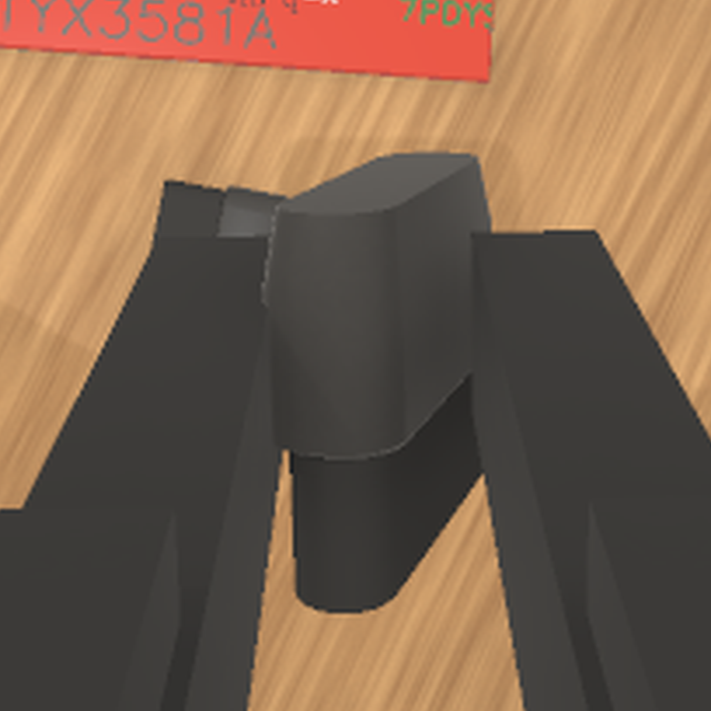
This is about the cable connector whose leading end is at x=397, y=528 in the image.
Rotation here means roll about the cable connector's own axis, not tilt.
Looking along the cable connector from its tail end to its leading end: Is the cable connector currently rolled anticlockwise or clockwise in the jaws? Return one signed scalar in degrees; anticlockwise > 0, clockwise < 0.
-19
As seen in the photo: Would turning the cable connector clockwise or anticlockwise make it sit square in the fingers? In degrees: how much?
Anticlockwise, 19°
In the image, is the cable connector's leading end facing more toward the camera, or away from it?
Away
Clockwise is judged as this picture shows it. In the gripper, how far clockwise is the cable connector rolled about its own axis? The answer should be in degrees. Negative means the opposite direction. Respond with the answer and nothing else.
19
